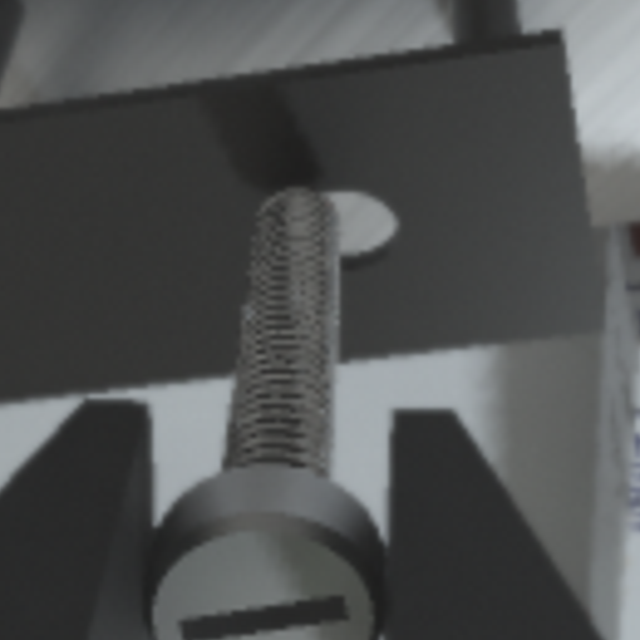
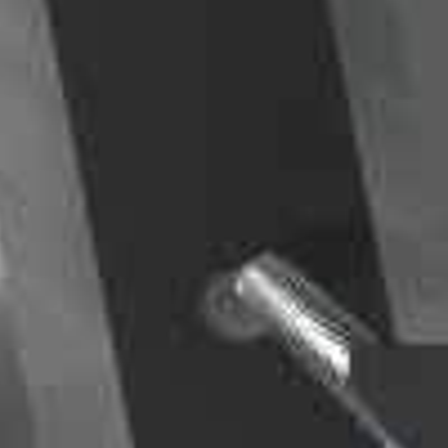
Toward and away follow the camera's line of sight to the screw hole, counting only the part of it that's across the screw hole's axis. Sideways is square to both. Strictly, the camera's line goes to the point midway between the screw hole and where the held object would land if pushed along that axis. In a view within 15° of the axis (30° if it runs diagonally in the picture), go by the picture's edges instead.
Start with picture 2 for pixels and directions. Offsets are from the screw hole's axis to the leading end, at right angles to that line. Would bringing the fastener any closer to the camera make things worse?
Yes

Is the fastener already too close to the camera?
Yes

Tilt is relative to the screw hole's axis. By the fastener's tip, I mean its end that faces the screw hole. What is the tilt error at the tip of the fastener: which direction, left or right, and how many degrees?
Left, 11°

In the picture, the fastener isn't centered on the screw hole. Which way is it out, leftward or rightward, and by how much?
Rightward, 3.1 mm

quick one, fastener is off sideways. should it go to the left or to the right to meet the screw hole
to the left

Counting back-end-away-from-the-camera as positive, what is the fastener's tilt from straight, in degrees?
6 degrees

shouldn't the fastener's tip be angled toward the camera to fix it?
no
